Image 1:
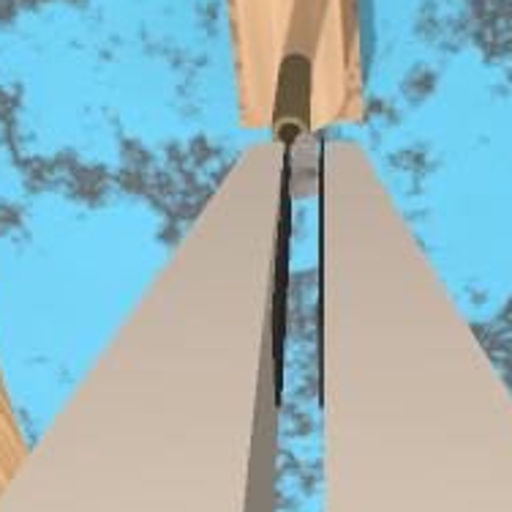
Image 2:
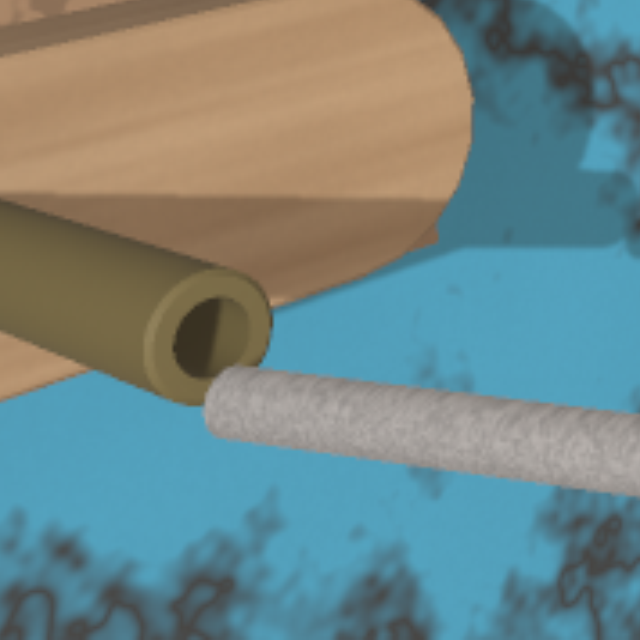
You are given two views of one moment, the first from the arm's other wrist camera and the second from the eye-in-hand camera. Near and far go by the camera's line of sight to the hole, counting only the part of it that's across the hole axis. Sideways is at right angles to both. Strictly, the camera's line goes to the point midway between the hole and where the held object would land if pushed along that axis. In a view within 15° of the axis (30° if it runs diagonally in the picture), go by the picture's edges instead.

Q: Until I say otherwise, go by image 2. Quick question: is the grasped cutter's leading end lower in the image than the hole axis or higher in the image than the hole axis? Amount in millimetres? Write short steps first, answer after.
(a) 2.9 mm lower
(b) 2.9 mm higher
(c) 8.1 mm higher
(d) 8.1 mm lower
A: Leading end at (225, 401), hole at (212, 337)
Gap along the axis ≈ 2.7 mm
Pushed straight in, it lands at (203, 392)
Its miss has a component of 54.7 px down in the image
Scale that way ≈ 18.58 px/mm
Offset = 54.7 / 18.58 = 2.9 mm
Answer: a
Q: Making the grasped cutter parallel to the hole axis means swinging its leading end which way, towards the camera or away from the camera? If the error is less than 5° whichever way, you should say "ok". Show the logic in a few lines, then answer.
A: If it were straight, the grasped cutter would be seen about 30° from end-on
It's seen about 47° from end-on
Its back end leans 47 - 30 = 17° away from the camera, so its leading end points towards the camera
Answer: away
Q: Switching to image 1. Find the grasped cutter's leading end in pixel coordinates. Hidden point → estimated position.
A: (305, 142)
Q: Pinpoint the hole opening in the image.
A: (289, 133)
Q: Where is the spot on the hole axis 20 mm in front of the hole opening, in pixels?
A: (286, 178)
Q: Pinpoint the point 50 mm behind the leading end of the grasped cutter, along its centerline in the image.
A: (304, 172)
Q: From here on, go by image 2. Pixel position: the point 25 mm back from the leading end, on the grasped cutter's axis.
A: (579, 447)
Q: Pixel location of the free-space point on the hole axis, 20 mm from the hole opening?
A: (388, 399)
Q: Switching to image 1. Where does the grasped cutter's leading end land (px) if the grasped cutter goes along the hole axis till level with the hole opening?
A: (305, 136)
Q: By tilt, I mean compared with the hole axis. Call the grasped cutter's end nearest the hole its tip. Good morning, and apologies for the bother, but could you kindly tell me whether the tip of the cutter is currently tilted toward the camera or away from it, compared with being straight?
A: Away
